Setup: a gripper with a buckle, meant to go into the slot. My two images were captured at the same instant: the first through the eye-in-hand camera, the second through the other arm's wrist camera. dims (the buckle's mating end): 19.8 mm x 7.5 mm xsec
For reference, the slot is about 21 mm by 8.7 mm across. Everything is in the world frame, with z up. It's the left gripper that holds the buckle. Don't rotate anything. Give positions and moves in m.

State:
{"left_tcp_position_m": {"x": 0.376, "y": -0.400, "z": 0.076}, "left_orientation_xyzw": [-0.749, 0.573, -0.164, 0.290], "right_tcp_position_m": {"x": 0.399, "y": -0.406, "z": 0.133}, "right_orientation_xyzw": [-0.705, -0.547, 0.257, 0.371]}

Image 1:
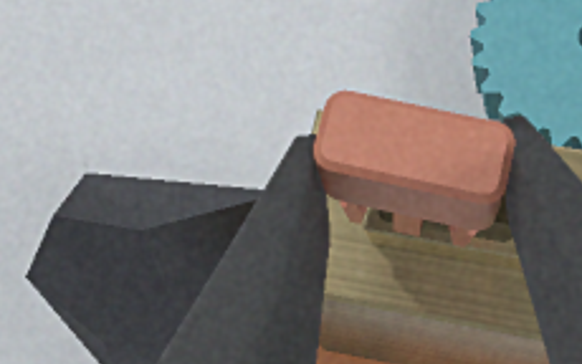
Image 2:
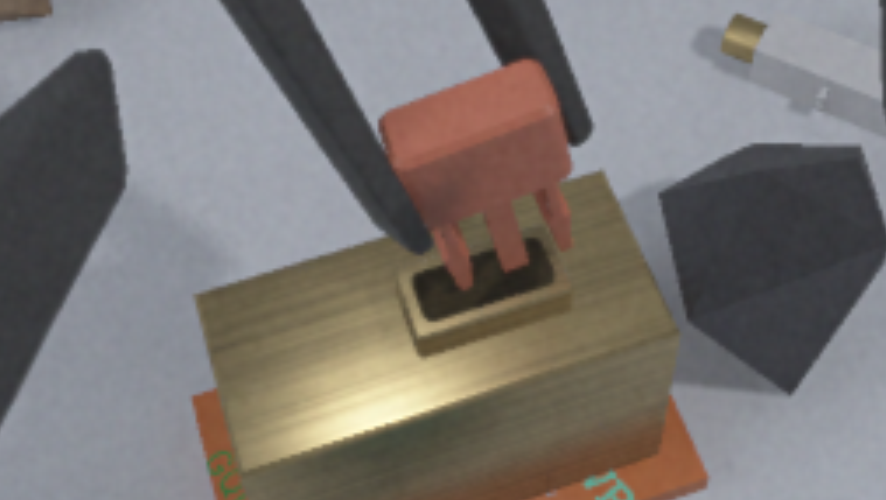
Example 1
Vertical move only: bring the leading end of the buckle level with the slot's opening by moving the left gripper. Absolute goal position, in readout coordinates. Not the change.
{"x": 0.376, "y": -0.400, "z": 0.074}
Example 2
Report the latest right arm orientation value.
[-0.705, -0.547, 0.257, 0.371]
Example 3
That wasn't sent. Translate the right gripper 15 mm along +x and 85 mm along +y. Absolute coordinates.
{"x": 0.414, "y": -0.321, "z": 0.133}
